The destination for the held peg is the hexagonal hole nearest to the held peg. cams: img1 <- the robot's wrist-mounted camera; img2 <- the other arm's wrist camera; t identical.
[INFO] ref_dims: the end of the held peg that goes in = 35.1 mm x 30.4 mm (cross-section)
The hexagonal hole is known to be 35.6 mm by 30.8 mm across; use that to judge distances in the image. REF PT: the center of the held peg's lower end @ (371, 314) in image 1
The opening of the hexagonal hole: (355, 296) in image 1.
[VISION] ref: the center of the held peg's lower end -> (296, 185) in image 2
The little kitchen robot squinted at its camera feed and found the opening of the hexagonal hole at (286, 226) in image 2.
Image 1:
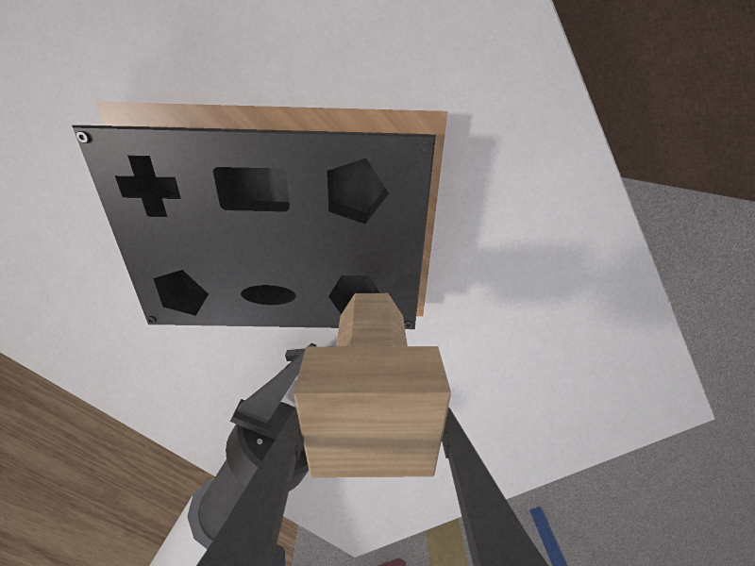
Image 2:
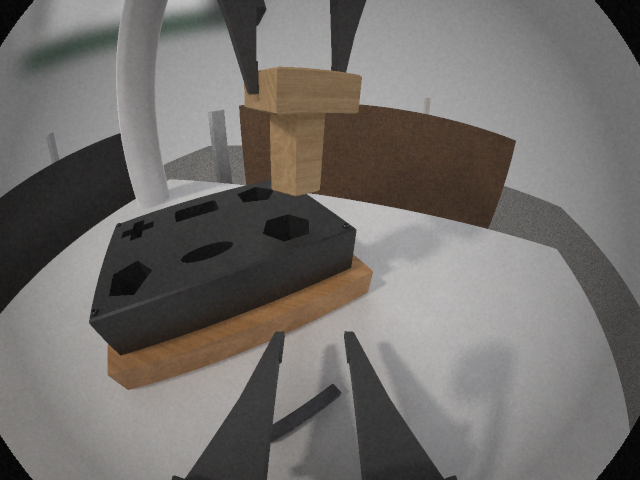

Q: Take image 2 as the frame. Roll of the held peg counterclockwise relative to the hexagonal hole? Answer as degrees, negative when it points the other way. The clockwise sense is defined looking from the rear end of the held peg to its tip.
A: 1.4
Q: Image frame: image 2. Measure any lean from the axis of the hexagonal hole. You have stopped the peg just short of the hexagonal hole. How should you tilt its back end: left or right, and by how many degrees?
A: Left, 2.0°
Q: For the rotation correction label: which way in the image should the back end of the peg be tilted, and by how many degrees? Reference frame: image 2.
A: Left, 2.0°
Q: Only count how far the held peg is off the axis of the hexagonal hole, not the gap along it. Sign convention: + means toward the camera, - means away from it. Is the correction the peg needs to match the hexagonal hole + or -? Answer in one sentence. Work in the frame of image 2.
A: The correction is +.
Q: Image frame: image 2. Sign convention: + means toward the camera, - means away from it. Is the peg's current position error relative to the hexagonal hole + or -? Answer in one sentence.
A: The error is -.
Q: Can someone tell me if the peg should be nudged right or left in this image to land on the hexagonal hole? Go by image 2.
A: It should be nudged left.
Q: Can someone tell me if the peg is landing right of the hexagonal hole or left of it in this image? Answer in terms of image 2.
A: It's landing right of it.
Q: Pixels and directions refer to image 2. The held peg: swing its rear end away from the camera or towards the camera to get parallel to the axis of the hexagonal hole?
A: Away
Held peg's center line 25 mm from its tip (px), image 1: (371, 345)
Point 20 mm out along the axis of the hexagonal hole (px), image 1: (353, 313)
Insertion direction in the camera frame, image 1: [0.00, -0.45, 0.89]
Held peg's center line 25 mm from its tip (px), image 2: (296, 149)
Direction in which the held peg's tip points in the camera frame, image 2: [-0.05, 0.78, 0.62]
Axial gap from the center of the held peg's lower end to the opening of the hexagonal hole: 26.9 mm
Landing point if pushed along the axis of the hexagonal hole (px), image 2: (297, 220)
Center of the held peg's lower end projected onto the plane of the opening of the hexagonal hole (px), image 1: (371, 291)
